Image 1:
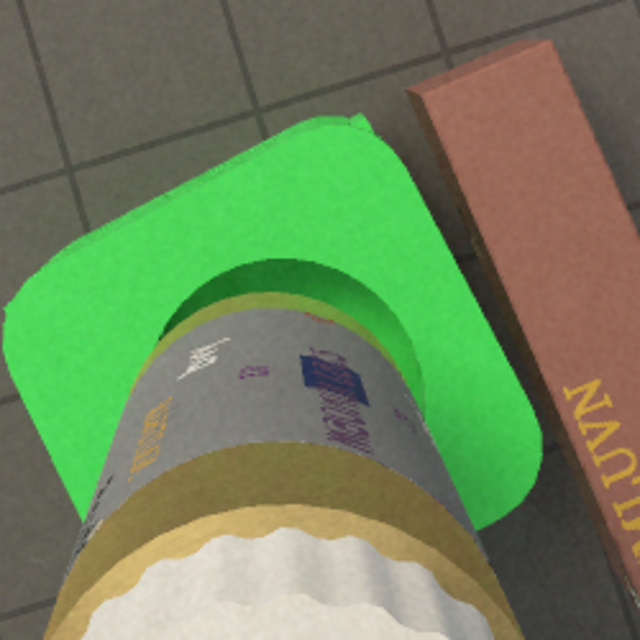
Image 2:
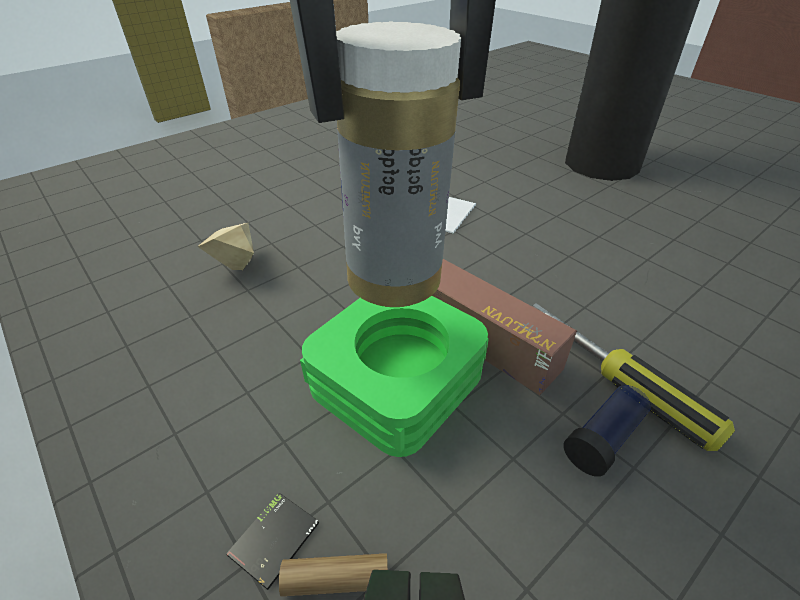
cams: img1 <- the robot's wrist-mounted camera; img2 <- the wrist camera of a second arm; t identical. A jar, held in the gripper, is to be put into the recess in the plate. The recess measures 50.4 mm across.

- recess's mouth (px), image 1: (284, 401)
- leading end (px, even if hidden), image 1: (270, 440)
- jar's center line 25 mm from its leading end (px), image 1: (272, 500)
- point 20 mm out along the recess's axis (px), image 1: (284, 435)
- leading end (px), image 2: (394, 279)
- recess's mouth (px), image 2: (402, 340)
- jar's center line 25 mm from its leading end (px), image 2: (394, 235)
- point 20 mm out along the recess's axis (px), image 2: (401, 312)
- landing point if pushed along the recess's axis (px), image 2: (395, 335)
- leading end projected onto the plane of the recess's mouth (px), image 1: (273, 374)
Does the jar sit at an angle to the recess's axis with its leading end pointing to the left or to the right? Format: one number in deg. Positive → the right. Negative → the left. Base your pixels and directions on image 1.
-2
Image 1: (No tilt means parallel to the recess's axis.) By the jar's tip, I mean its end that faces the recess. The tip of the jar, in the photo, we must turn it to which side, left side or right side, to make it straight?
right
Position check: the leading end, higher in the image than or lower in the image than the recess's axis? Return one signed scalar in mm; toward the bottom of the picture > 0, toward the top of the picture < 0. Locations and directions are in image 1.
-5
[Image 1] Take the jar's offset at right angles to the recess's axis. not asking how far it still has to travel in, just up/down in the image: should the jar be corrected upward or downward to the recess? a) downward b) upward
a
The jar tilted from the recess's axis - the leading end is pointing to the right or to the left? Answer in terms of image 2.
left
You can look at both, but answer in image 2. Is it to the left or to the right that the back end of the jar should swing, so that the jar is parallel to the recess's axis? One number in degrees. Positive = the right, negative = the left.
-2
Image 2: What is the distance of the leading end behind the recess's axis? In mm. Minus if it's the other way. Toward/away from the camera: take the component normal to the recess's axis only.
4
